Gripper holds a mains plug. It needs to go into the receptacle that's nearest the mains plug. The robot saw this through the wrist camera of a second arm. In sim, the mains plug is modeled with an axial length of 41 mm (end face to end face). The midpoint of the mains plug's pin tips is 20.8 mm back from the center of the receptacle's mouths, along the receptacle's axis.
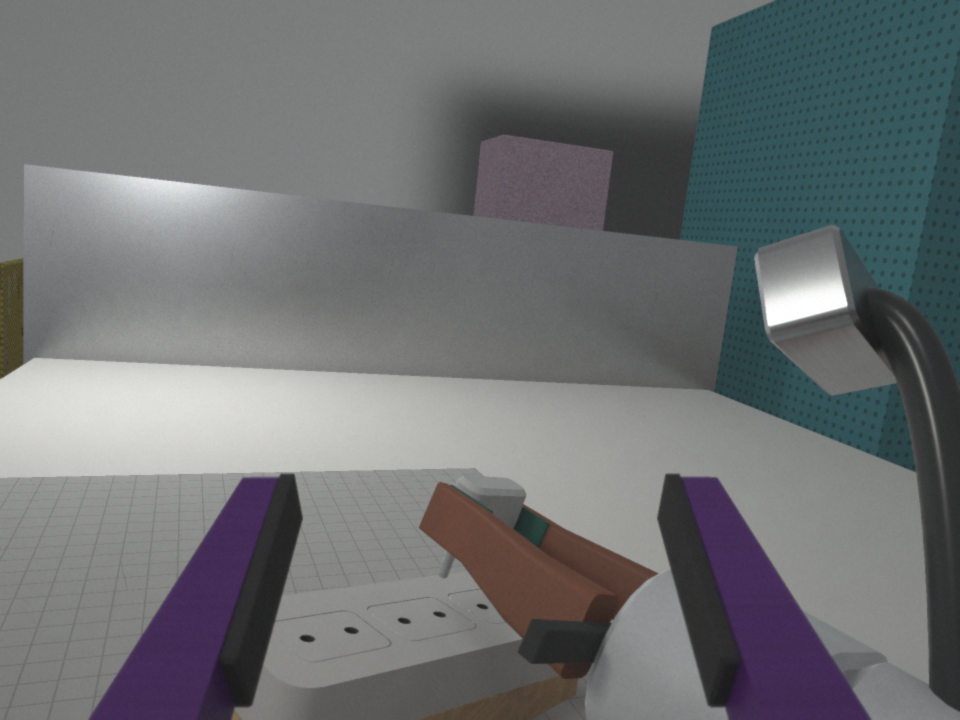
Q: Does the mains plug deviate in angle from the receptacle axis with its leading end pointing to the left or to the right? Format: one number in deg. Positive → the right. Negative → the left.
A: -8
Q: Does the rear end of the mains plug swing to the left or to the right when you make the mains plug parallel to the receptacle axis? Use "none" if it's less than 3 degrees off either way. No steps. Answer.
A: Left
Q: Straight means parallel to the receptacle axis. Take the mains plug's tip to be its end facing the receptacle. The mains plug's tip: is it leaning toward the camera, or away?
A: away
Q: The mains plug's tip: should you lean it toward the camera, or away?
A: toward
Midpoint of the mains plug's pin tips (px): (459, 574)
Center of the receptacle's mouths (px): (422, 617)
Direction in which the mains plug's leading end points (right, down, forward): [-0.34, 0.93, 0.14]
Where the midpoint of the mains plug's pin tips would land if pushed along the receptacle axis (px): (448, 623)
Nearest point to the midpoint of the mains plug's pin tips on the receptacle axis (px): (432, 568)
